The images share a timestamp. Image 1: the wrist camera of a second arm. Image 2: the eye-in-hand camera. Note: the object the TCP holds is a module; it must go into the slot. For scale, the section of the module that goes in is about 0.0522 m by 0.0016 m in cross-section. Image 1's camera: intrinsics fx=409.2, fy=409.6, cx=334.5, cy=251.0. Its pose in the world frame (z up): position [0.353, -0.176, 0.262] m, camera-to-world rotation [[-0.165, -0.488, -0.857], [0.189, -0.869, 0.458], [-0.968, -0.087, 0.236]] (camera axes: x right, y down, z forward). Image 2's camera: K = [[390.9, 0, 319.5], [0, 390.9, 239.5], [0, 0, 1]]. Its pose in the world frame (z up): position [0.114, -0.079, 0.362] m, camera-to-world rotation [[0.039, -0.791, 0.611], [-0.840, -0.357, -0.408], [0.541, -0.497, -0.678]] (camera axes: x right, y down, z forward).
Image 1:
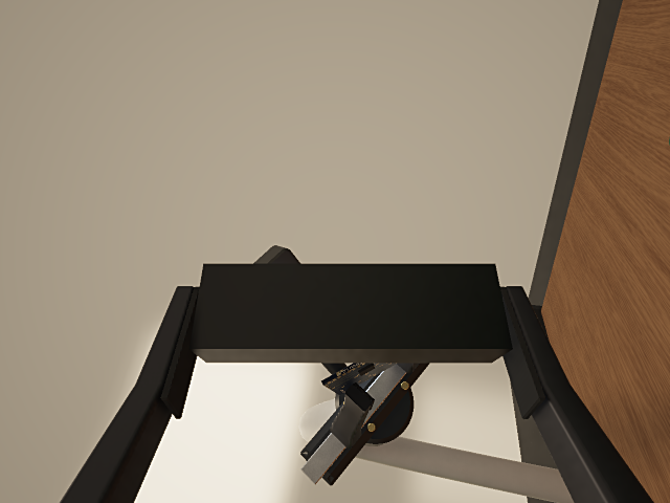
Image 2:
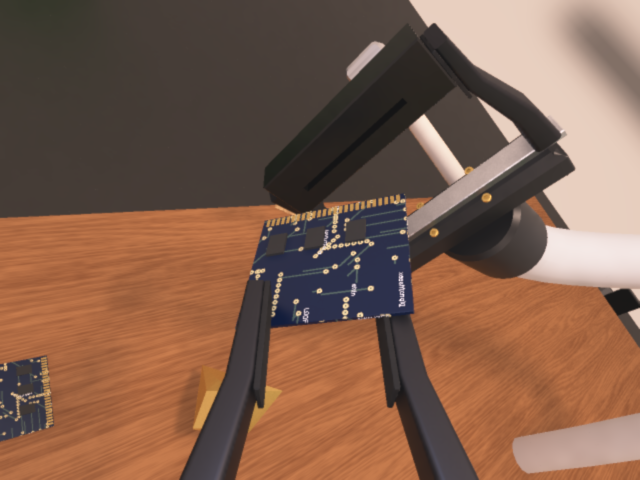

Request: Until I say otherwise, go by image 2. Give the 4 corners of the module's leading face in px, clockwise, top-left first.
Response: (266, 220), (402, 193), (403, 196), (268, 223)

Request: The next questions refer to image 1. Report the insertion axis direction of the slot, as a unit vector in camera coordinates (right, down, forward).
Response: [0.00, -0.47, -0.88]

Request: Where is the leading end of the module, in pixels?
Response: (386, 347)

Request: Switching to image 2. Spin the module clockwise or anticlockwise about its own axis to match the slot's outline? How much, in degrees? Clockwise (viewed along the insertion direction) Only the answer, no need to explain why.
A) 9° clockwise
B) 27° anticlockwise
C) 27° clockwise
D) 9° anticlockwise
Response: B

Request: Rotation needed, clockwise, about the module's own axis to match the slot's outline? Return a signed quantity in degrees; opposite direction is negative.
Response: -27

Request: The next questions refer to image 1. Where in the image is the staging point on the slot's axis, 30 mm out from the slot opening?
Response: (352, 354)

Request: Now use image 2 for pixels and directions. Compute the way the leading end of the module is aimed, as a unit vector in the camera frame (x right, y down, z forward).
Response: [0.10, -0.73, 0.68]

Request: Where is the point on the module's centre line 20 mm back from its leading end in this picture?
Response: (326, 251)

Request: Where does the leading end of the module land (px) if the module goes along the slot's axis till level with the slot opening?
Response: (326, 165)

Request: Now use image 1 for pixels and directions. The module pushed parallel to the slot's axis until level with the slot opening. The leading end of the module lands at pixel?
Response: (396, 323)

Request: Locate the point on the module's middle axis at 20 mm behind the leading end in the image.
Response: (387, 356)

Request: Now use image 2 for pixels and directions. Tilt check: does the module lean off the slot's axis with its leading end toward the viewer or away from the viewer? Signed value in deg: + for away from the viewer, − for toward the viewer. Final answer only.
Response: -2

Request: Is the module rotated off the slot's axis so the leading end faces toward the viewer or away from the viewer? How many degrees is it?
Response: Toward, 2°

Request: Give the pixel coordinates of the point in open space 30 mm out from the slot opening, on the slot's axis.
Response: (360, 195)

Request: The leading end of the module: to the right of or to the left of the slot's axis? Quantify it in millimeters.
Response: Left, 10.9 mm

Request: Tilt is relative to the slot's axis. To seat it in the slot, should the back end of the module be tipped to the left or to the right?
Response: right

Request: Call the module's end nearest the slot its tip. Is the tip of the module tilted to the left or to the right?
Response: The tip is tilted to the right.

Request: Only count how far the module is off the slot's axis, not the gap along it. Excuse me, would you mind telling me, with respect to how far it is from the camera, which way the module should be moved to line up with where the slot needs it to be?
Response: Nearer the camera

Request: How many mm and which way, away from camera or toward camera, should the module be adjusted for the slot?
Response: 5.8 mm toward the camera.

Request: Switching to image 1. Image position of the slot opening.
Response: (355, 329)

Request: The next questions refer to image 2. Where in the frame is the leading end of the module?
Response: (331, 208)

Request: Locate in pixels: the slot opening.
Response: (351, 148)

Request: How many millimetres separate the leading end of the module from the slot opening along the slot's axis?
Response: 27.4 mm

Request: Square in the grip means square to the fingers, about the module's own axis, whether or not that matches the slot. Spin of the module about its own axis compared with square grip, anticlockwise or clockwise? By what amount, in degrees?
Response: Anticlockwise, 21°
